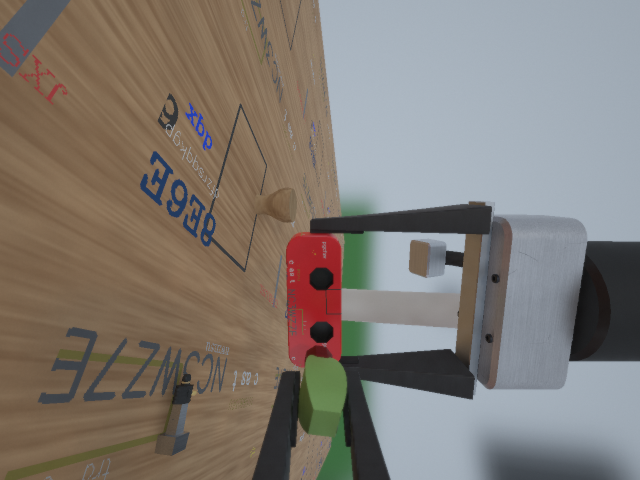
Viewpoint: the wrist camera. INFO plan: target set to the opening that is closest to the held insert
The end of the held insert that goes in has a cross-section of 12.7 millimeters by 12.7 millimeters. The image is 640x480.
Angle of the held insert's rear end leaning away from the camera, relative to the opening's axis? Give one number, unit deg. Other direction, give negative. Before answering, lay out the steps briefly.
If it were straight, the held insert would be seen about 30° from end-on
It's seen about 34° from end-on
Its rear end leans 34 - 30 = 4° further from the camera, so its tip points nearer to the camera
=> 4
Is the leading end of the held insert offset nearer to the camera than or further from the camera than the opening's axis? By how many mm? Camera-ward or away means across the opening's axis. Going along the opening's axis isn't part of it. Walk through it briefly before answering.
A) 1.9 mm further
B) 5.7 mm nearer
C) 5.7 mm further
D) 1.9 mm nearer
Tip at (318, 356), opening at (321, 332)
Gap along the axis ≈ 22.5 mm
Pushed straight in, it lands at (318, 335)
Its miss has a component of 3.1 px further from the camera
Scale that way ≈ 1.67 px/mm
Offset = 3.1 / 1.67 = 1.9 mm
=> A
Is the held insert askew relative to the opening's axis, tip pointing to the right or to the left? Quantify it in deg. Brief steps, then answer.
Tip at (318, 356)
30 mm back along its center line: (322, 402)
If it were straight, that would be at (318, 398)
The difference has a component of 4.2 px to the right
At about 2.55 px/mm, that's 4.2 / 2.55 = 1.6 mm
Its rear end leans asin(1.6 / 30) = 3° that way, so its tip points to the left
=> Left, 3°
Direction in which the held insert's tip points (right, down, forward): [-0.06, -0.22, 0.97]
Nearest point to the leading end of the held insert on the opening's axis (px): (322, 353)
